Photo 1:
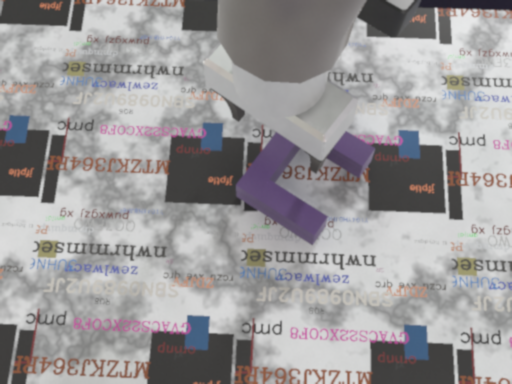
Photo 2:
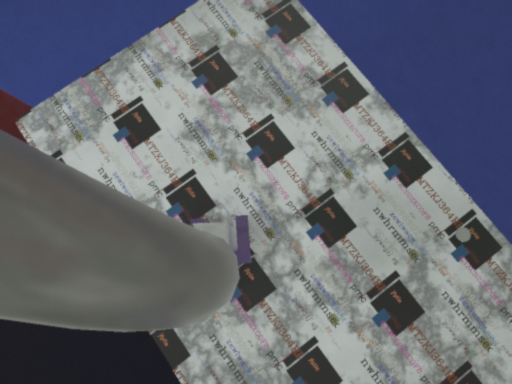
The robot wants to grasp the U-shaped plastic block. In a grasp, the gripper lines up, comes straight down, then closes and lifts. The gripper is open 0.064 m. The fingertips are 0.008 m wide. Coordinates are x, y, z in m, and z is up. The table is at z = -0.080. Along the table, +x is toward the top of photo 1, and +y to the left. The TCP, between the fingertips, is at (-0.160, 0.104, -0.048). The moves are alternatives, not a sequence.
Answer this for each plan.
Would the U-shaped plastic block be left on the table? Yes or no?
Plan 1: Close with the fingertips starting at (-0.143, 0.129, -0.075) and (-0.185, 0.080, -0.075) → No
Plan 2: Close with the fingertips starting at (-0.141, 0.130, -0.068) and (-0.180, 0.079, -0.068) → No
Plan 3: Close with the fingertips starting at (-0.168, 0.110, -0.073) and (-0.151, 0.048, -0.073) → Yes
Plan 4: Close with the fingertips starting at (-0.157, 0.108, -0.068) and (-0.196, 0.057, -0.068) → Yes
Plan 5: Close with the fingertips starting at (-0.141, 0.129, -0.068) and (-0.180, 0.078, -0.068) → No
